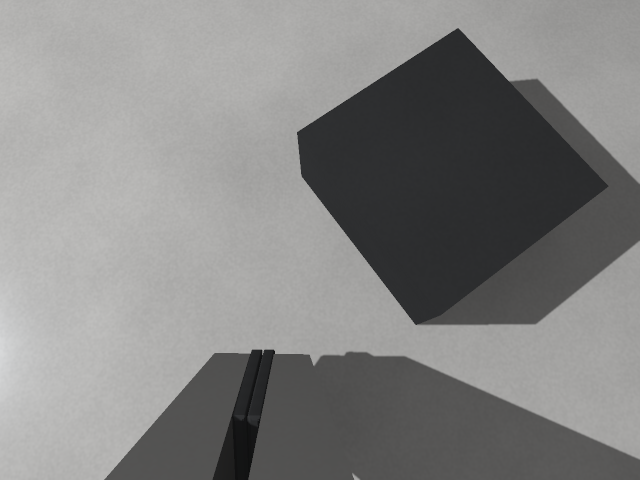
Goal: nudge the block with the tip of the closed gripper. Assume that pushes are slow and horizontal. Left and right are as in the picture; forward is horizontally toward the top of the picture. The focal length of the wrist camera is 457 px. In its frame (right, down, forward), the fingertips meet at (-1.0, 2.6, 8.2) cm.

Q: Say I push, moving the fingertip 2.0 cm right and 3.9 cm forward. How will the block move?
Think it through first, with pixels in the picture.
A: The push goes from (264, 381) to (369, 180).
In the picture, it goes mostly up.
The center of mass is at (436, 180).
The push's line passes left of the center of mass.
Pushing up, left of the center of mass, turns it clockwise.
Answer: It slides, and turns clockwise by about 20° (seen from above).

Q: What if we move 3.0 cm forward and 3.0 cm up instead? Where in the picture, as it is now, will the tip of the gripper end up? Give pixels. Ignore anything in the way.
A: (244, 154)
